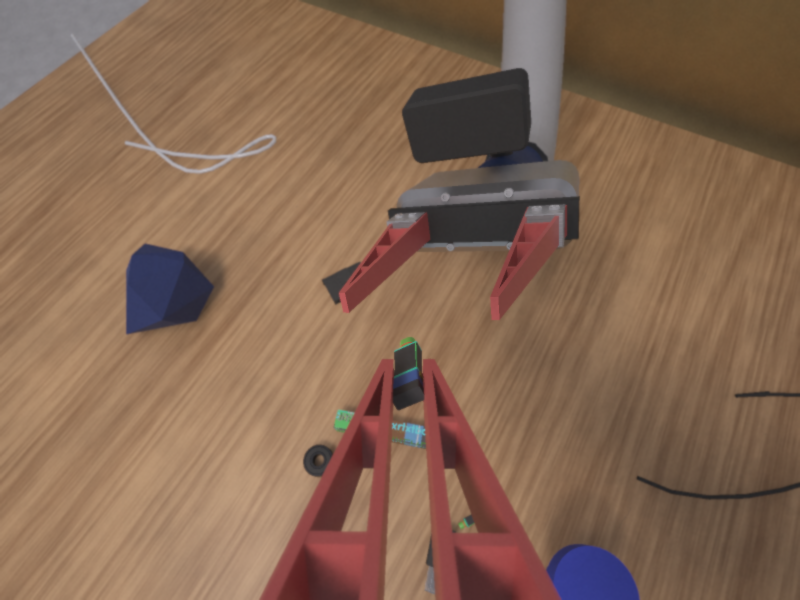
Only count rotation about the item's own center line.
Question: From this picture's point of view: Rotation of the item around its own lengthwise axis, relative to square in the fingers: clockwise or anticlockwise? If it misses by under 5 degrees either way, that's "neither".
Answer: Anticlockwise
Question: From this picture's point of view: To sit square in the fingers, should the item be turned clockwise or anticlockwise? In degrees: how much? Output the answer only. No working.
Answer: Clockwise, 26 degrees
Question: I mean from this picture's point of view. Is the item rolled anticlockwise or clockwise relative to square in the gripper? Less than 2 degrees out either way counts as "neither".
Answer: Anticlockwise
